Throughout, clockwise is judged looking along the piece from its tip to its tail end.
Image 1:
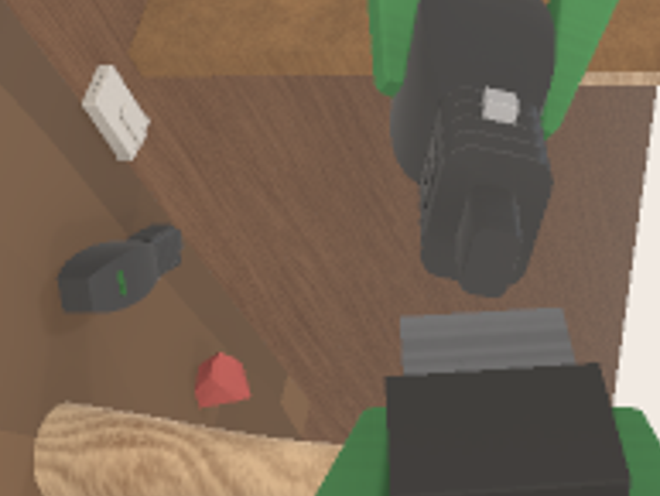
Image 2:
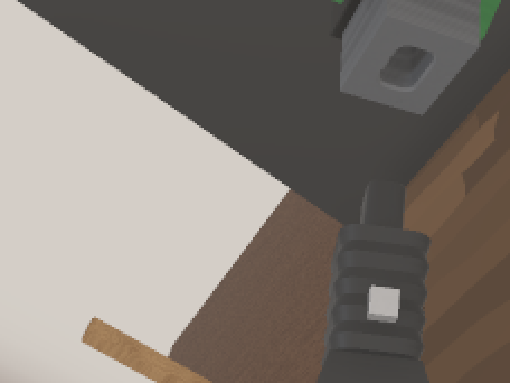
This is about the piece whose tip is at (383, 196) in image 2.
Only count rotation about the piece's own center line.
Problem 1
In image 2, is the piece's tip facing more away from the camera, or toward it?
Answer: away
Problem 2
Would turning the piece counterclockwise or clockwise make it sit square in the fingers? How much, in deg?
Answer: clockwise, 8 deg
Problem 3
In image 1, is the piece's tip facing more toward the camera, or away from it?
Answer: toward
